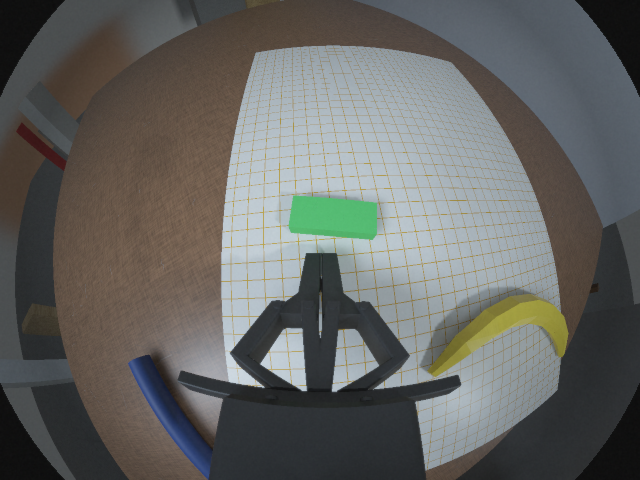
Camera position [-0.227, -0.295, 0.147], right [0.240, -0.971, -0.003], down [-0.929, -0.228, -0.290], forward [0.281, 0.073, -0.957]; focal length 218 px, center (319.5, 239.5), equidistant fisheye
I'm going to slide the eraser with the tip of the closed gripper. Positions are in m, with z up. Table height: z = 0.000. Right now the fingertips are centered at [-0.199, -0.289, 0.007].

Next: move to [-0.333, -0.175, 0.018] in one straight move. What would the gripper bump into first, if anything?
The rod

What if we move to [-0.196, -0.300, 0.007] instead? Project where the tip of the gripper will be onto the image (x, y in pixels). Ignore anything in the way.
[339, 260]
